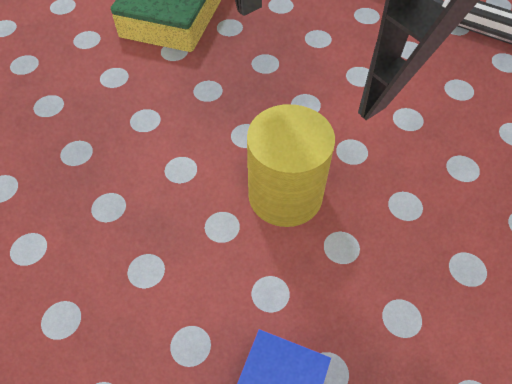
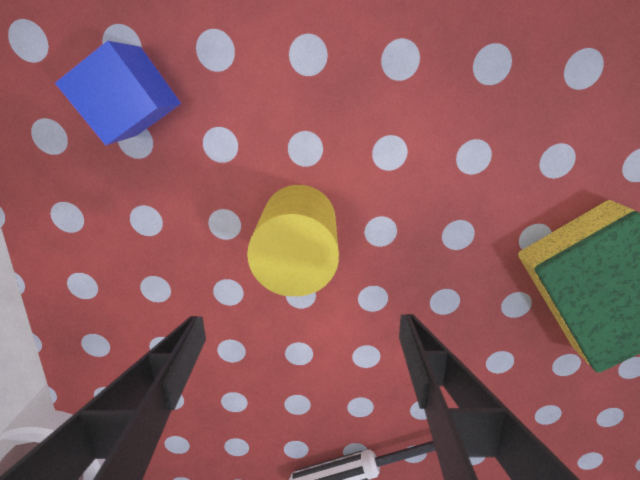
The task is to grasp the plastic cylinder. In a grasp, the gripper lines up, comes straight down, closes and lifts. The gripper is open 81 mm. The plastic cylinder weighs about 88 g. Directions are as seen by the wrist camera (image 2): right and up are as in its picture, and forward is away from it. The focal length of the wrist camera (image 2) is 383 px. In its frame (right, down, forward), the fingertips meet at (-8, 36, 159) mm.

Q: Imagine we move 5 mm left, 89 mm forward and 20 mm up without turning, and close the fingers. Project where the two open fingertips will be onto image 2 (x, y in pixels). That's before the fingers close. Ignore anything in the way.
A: (237, 266) and (362, 264)

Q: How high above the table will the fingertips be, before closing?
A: 12 mm

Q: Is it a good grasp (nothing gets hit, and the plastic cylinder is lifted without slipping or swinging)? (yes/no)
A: no
